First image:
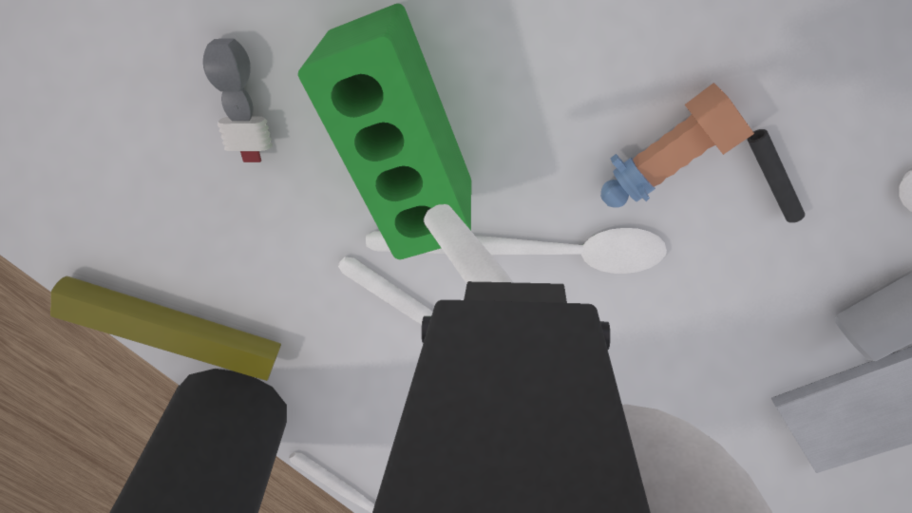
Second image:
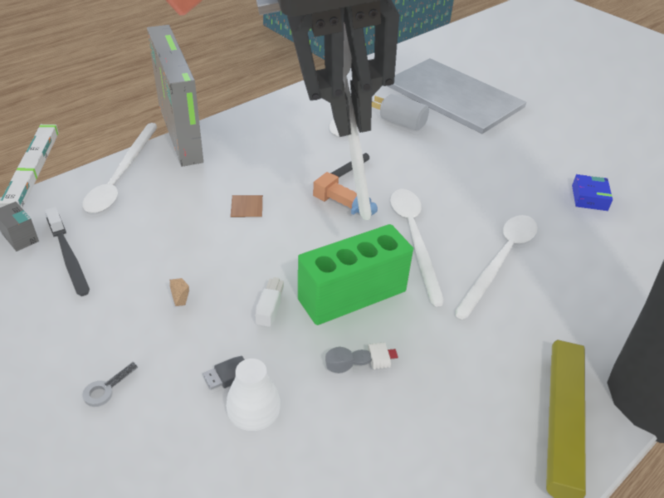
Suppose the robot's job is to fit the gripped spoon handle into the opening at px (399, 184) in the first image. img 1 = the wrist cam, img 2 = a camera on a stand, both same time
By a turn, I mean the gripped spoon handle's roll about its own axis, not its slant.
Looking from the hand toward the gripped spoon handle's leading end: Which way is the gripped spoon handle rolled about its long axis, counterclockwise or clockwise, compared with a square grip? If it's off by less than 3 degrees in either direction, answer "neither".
Counterclockwise
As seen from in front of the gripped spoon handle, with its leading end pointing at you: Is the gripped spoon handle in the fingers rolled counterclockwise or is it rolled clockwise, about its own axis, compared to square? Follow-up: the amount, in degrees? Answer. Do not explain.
24.3 degrees clockwise
